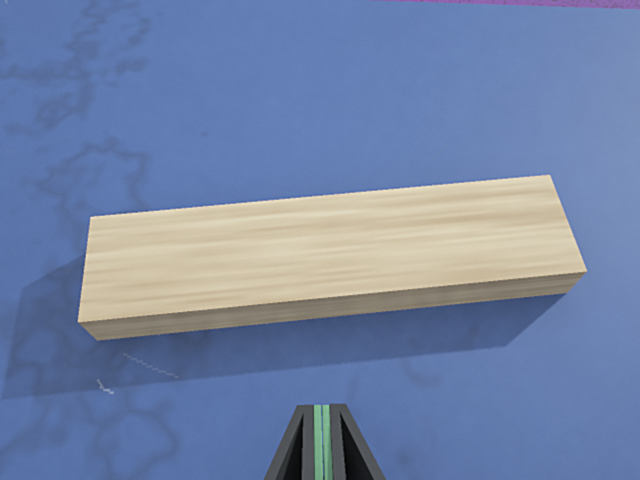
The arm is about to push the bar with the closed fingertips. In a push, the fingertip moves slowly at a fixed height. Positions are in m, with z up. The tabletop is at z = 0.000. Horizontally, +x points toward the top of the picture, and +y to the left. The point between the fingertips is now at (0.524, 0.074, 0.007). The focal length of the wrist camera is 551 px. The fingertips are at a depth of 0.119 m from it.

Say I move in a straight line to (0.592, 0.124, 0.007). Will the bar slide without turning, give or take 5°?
No
